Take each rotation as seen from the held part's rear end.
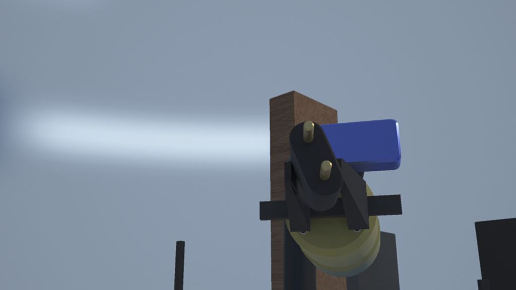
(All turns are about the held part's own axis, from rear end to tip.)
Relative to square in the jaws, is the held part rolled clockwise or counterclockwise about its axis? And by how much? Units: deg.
clockwise, 20 deg
